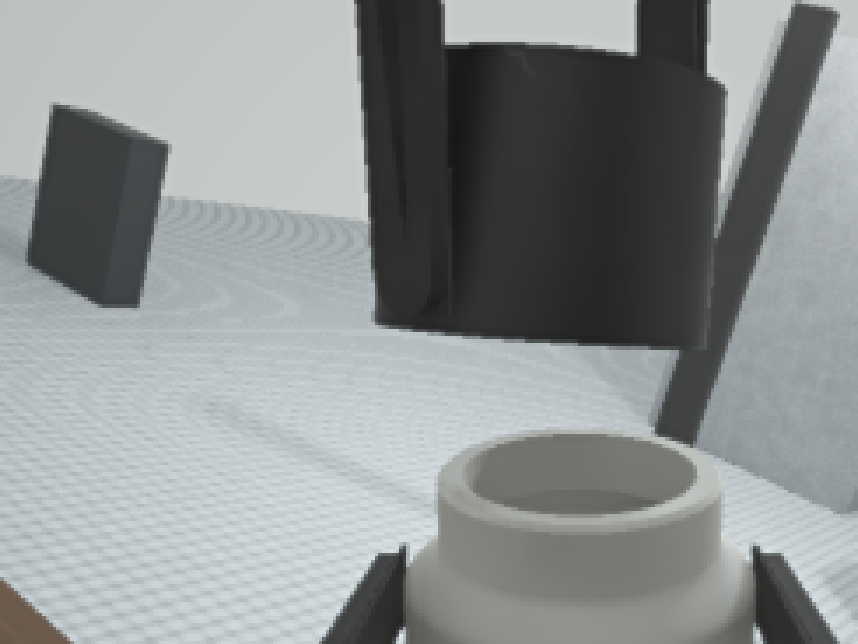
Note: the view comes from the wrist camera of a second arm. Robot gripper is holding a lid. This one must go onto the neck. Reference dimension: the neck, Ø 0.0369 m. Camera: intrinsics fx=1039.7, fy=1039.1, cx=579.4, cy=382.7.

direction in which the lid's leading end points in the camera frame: [-0.07, 0.99, 0.08]
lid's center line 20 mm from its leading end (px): x=551, y=177
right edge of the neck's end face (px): x=716, y=469
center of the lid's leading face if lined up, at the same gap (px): x=579, y=342
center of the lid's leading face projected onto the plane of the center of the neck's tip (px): x=542, y=460
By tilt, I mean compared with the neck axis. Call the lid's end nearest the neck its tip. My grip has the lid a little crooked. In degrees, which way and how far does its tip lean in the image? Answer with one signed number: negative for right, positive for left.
4.3°
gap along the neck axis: 17.0 mm
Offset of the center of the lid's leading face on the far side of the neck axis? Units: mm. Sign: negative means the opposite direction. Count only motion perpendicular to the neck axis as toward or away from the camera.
4.1
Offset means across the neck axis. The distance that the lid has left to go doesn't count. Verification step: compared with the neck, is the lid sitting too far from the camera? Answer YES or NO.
YES
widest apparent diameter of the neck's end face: 276 px
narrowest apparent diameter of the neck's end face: 97 px
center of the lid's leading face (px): x=541, y=335
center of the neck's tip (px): x=579, y=470
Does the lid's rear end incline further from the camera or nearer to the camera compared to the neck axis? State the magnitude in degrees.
10.5° further
